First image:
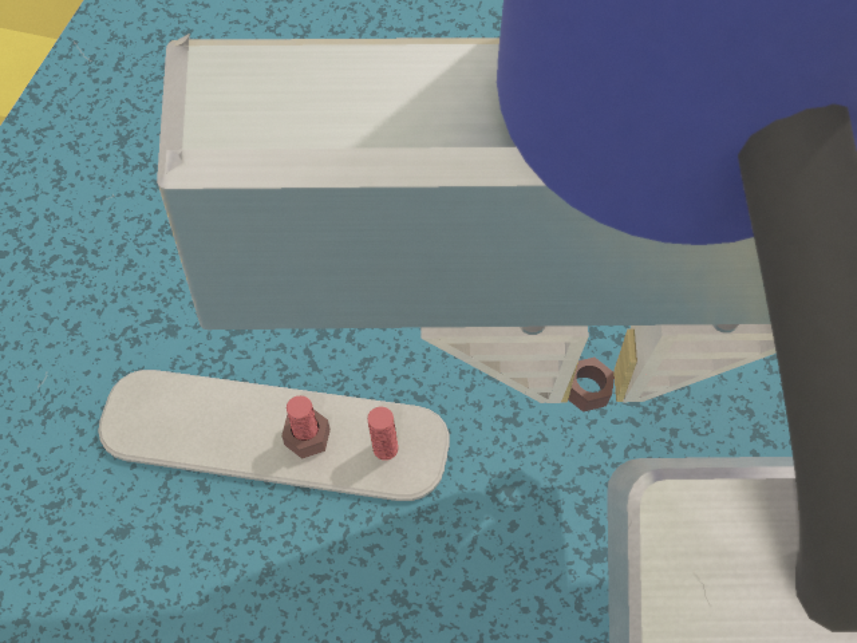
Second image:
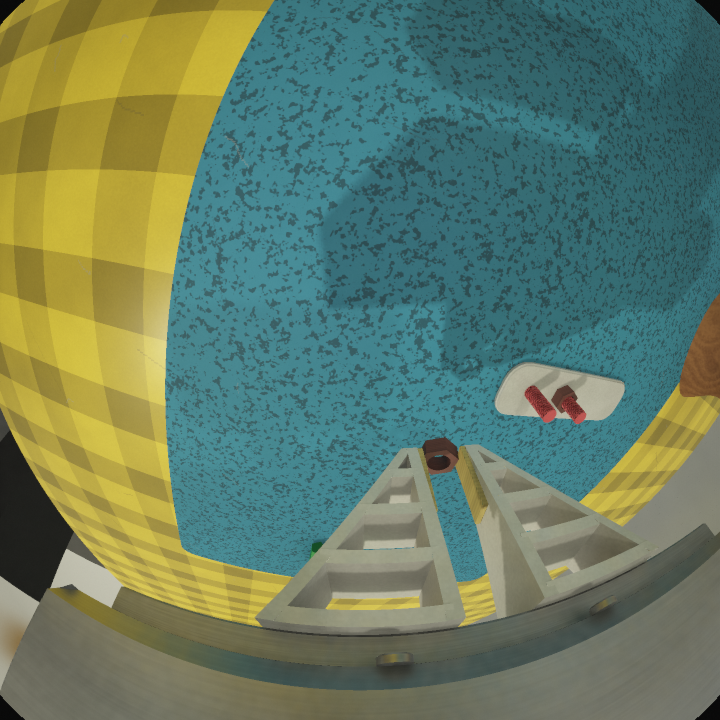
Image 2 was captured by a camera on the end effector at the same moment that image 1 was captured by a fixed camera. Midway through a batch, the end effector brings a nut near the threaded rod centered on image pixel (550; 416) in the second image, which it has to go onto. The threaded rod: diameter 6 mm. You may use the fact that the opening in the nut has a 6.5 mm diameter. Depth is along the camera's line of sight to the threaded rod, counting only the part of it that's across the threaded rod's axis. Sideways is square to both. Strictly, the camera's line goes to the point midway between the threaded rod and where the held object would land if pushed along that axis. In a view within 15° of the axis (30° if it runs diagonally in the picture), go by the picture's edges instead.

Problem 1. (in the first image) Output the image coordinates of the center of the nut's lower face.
x=585, y=390

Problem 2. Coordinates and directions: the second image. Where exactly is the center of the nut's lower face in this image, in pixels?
x=437, y=449

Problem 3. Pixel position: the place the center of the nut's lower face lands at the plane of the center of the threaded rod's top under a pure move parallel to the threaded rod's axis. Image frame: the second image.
x=431, y=431

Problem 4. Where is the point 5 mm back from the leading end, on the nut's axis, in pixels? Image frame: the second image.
x=438, y=462

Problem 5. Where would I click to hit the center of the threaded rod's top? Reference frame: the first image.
x=380, y=417

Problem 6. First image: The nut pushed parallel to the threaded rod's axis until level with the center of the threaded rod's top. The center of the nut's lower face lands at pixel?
x=584, y=407

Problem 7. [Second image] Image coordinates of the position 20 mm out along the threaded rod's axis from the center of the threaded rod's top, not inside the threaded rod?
x=579, y=457

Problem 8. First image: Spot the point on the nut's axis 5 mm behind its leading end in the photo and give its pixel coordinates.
x=591, y=378

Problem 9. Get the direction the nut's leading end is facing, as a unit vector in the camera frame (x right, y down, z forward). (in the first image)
[-0.14, 0.54, 0.83]

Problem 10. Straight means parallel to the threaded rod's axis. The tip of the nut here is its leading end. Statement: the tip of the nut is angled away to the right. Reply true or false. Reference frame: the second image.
true

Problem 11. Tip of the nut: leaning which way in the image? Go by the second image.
Right

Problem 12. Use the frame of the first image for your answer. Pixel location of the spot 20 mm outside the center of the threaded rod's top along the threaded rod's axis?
x=372, y=372

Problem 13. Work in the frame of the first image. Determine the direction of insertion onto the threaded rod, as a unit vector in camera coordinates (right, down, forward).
[0.05, 0.53, 0.85]

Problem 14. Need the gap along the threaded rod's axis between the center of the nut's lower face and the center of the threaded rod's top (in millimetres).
7.4

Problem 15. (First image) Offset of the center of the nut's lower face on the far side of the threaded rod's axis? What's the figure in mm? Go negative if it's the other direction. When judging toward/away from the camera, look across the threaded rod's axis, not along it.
0.3

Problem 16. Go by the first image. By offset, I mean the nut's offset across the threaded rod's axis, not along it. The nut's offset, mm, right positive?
44.7 mm

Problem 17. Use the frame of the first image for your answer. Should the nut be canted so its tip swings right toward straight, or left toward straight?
Right

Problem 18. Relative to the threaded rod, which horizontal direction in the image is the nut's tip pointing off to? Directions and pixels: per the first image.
Left
